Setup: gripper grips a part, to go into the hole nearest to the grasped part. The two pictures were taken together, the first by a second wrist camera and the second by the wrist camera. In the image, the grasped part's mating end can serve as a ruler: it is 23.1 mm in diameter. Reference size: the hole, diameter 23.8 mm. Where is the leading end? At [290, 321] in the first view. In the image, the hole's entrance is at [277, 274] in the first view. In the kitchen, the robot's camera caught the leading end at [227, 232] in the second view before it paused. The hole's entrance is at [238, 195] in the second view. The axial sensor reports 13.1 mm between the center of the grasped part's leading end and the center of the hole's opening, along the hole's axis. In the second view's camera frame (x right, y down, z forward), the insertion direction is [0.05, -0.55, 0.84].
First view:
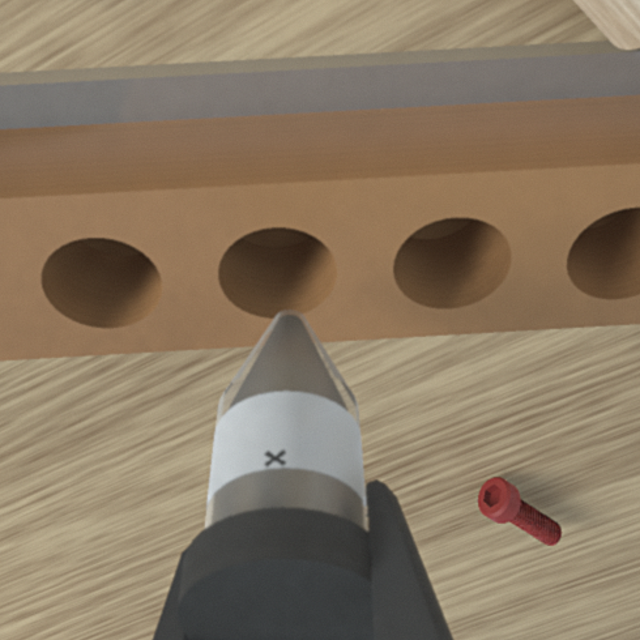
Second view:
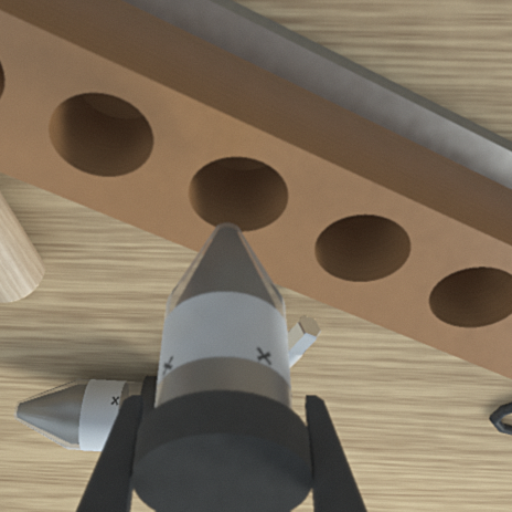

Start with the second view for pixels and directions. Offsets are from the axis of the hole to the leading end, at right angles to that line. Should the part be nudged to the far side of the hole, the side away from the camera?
Yes
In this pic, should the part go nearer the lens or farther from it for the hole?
Farther
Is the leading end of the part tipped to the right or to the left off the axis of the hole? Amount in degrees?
3° left
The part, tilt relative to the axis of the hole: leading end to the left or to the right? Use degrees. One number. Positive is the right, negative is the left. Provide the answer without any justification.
-3
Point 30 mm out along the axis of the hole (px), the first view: [279, 393]
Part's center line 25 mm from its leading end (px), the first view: [288, 435]
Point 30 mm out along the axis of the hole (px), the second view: [231, 298]
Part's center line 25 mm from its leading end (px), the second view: [225, 329]
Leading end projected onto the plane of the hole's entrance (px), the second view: [230, 192]
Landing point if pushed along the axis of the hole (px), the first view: [288, 274]
